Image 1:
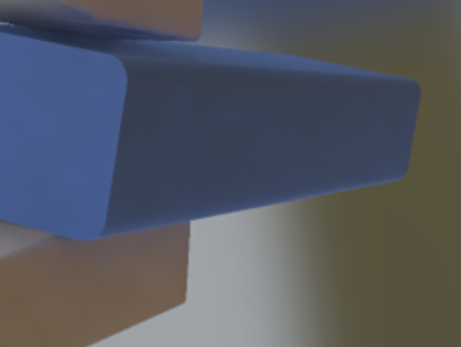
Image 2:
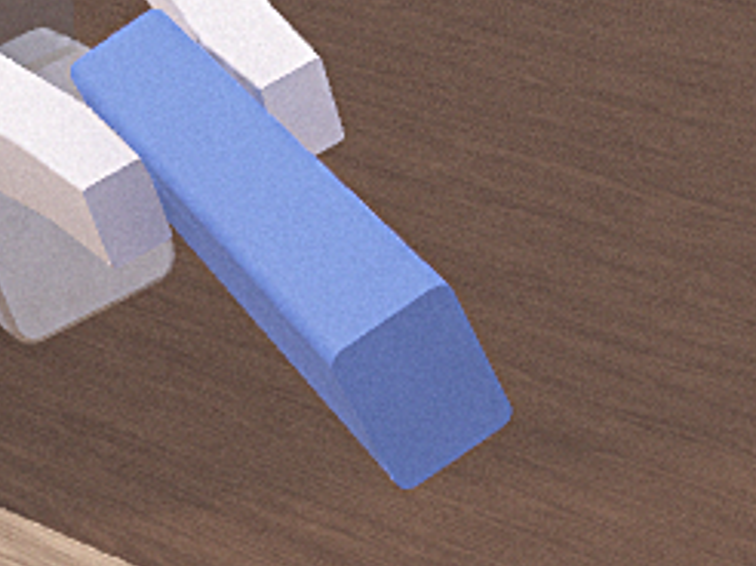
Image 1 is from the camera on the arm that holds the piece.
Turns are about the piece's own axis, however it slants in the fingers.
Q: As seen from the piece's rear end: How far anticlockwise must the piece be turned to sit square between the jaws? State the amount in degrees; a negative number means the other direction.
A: 8

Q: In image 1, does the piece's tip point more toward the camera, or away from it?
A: Away

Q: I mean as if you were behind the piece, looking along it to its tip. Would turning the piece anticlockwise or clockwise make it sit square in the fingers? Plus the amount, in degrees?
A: Anticlockwise, 8 degrees

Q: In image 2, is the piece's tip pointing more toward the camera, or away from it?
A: Toward

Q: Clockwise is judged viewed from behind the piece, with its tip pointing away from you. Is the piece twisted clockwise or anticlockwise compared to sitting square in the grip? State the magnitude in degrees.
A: Clockwise, 8 degrees
